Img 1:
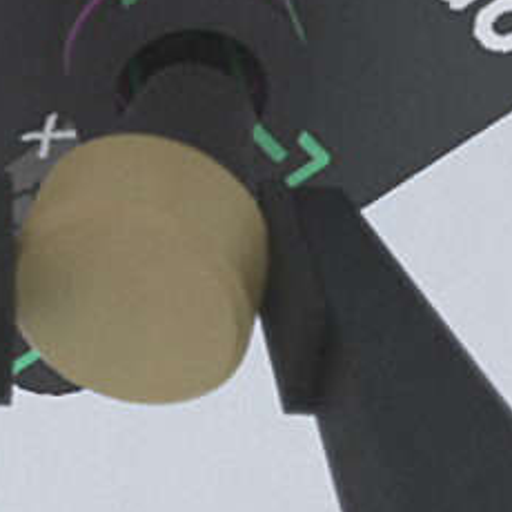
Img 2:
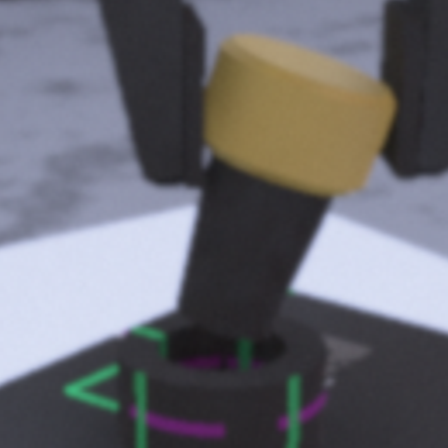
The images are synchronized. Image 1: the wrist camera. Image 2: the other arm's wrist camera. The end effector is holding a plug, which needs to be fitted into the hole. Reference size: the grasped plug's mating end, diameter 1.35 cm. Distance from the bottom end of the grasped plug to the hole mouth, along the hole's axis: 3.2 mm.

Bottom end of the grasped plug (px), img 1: (196, 114)
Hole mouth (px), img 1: (191, 94)
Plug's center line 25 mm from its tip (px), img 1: (132, 284)
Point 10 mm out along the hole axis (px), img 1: (206, 158)
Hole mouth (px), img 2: (221, 346)
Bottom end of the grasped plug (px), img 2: (221, 318)
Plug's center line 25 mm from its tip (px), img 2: (300, 96)
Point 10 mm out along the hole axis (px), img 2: (222, 257)
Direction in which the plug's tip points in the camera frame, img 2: [-0.32, 0.86, 0.39]
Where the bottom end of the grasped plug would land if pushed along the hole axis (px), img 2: (221, 346)
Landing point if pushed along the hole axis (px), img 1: (191, 94)
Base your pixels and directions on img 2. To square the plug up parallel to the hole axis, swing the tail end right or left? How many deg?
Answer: Left, 18°
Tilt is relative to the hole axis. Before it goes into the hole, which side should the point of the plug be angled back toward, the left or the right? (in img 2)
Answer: It should be angled back toward the right.
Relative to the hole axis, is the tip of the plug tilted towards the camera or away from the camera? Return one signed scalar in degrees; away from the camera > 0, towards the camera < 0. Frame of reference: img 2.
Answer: -2
